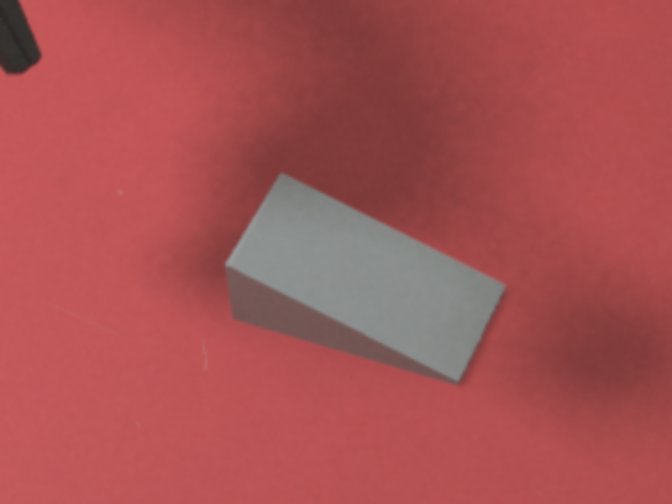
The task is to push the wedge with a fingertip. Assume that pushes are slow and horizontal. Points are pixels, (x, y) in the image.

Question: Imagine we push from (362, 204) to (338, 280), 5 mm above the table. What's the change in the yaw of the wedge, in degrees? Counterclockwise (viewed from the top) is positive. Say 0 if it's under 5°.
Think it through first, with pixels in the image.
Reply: In the image, it goes mostly down.
The center of mass is at (336, 277). Projected to the push's height, it's at (337, 287).
The push's line passes through the center of mass.
Pushing down, through the center of mass, slides it with almost no turn.
Answer: 0
